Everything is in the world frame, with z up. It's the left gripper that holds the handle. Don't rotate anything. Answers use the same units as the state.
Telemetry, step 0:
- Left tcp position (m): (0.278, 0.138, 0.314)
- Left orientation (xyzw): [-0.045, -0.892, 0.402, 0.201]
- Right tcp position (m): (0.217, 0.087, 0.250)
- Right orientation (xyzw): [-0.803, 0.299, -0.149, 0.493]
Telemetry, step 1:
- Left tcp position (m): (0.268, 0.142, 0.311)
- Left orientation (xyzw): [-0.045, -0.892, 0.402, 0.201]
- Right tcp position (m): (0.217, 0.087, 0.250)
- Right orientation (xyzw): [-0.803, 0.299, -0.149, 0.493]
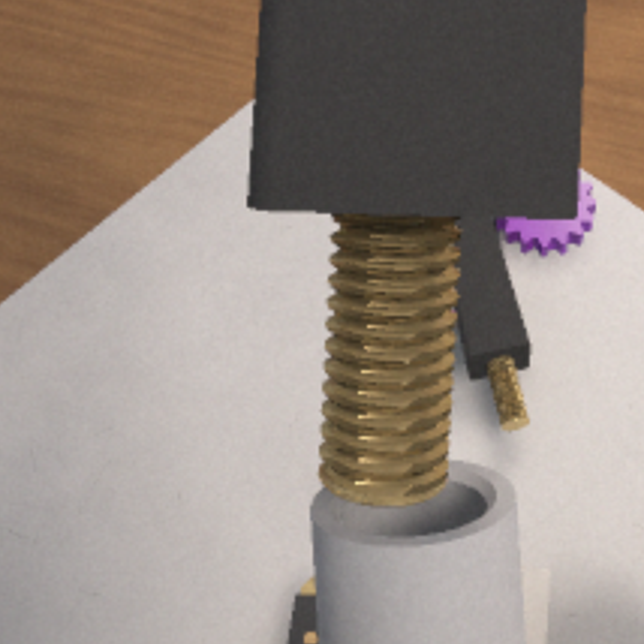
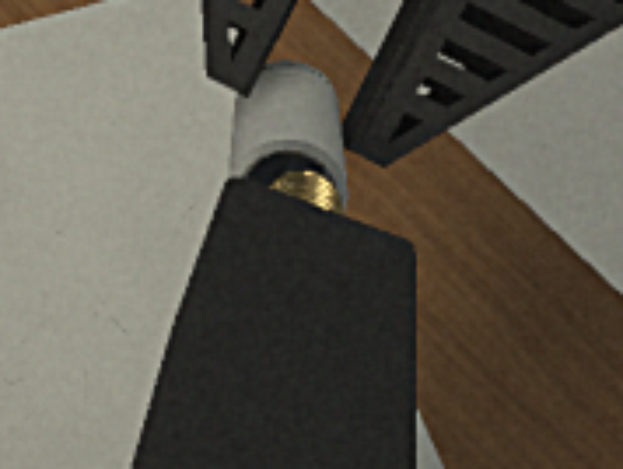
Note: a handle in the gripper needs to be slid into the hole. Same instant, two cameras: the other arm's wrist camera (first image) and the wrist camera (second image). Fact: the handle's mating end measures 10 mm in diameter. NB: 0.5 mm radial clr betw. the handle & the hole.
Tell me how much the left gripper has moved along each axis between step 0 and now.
(-0.010, 0.004, -0.003)
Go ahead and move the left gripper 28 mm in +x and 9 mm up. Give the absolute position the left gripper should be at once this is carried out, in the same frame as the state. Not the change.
(0.296, 0.142, 0.320)
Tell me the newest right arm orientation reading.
[-0.803, 0.299, -0.149, 0.493]
